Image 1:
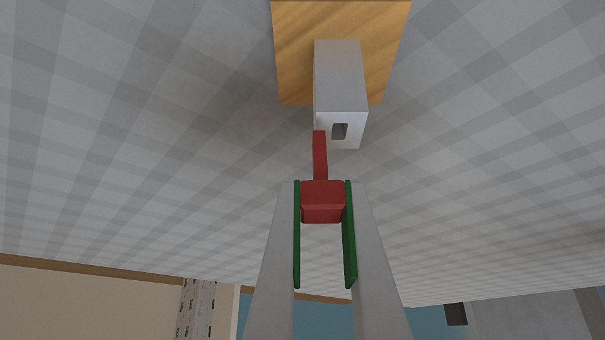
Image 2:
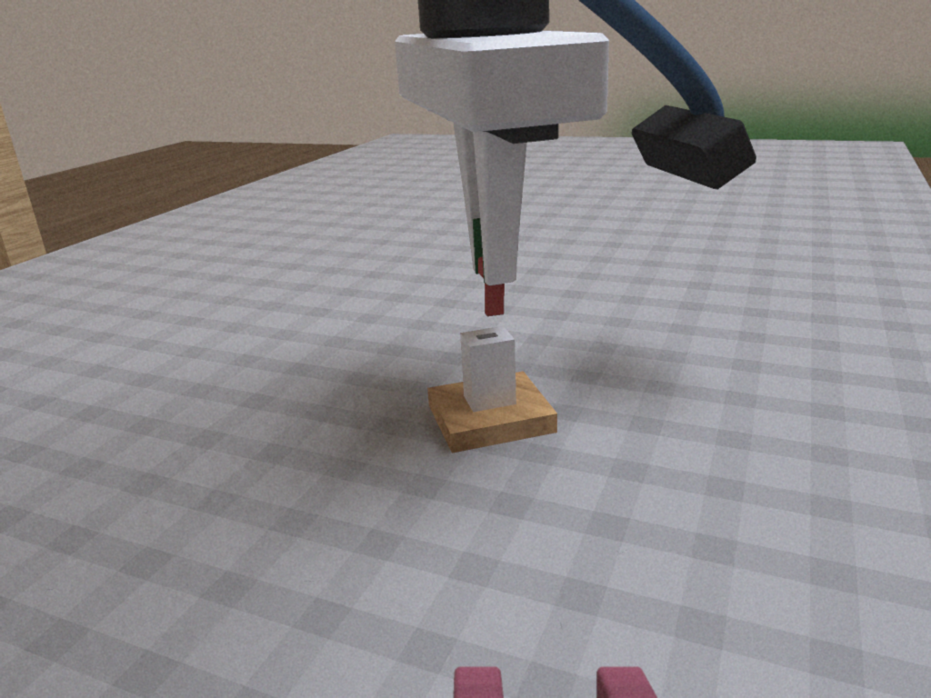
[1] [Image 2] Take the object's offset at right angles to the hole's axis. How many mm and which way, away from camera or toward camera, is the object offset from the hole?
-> 9.2 mm away from the camera.
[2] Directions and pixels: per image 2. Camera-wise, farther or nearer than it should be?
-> Farther
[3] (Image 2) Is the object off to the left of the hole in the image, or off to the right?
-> It's off to the right.
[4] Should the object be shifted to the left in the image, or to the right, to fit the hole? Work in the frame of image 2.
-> It should be shifted to the left.
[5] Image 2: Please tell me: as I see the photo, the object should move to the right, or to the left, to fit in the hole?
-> To the left
